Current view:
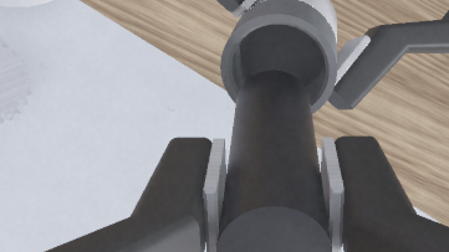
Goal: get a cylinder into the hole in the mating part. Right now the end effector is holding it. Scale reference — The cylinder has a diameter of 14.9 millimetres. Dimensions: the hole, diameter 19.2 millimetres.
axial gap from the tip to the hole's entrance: 3 mm
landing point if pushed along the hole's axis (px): [274, 98]

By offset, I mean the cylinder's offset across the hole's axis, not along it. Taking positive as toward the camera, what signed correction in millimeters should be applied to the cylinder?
+6 mm

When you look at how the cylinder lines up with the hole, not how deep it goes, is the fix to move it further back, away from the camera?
No
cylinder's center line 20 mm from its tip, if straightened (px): [261, 153]
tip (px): [273, 104]
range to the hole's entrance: 12.1 cm
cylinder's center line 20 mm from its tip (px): [273, 153]
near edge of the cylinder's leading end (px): [281, 71]
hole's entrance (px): [278, 70]
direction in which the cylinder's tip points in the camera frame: [-0.01, -0.37, 0.93]
